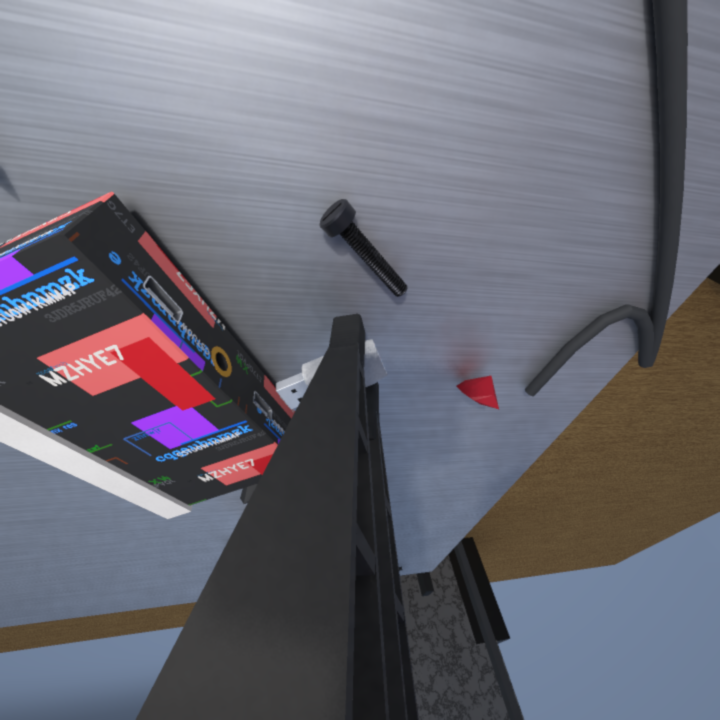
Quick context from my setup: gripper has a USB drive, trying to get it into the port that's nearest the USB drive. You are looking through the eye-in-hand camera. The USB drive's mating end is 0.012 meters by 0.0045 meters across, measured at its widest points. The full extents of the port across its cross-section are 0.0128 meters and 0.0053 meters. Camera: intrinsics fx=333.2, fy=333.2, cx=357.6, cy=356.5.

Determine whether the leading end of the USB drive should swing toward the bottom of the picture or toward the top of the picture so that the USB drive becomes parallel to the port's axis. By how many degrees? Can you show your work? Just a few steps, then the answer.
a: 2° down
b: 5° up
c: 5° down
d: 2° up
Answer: Leading end at (283, 396)
30 mm back along its center line: (355, 367)
If it were straight, that would be at (356, 370)
The difference has a component of 3.2 px toward the top of the picture
At about 2.66 px/mm, that's 3.2 / 2.66 = 1.2 mm
Its tail end leans asin(1.2 / 30) = 2° that way, so its leading end points toward the bottom of the picture
So: d

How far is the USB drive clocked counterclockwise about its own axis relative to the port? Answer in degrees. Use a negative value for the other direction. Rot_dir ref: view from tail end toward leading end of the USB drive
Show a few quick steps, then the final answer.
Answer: Across its leading end, its midline runs from (275, 386) to (290, 405)
Matched to the port, that would run from (275, 387) to (290, 405)
So it's rolled about 2° clockwise
So: -2
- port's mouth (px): (263, 406)
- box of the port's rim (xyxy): [253, 391, 271, 420]
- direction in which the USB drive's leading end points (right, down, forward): [-0.92, 0.37, 0.09]
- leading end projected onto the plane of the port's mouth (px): (262, 403)
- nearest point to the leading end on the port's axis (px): (284, 398)
